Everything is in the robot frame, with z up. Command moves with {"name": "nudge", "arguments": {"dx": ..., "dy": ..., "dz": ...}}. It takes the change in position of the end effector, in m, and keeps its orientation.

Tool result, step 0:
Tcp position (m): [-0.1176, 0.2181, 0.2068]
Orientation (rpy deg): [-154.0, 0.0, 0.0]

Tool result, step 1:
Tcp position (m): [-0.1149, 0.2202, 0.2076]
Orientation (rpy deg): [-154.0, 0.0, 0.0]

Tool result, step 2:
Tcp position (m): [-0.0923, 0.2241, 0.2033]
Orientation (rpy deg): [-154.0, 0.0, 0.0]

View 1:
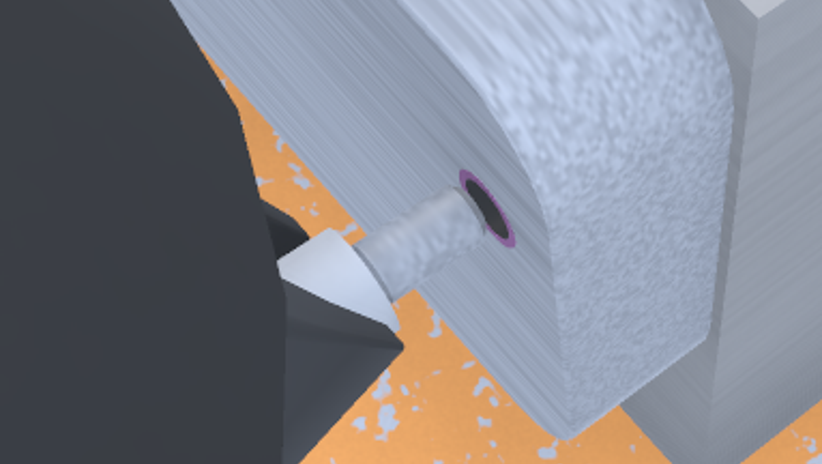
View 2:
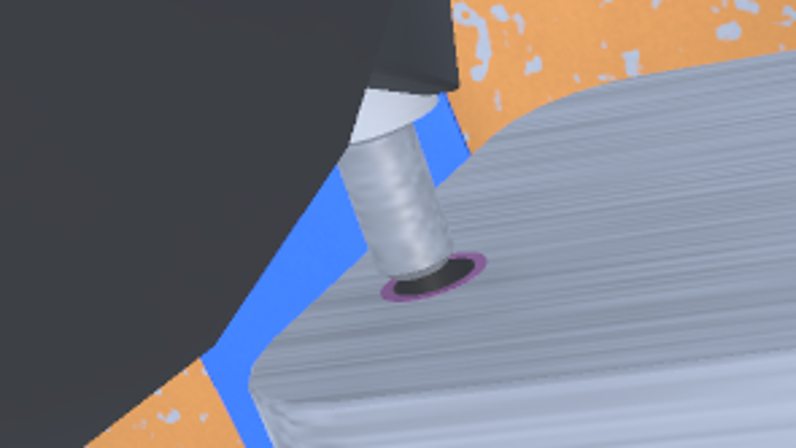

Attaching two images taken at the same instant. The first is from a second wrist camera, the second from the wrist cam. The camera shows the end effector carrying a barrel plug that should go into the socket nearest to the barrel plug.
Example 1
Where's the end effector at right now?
[-0.0923, 0.2241, 0.2033]

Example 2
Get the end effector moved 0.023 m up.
{"name": "nudge", "arguments": {"dx": 0.0000, "dy": 0.0000, "dz": 0.0230}}

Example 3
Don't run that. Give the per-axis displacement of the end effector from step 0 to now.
[0.0253, 0.0060, -0.0035]
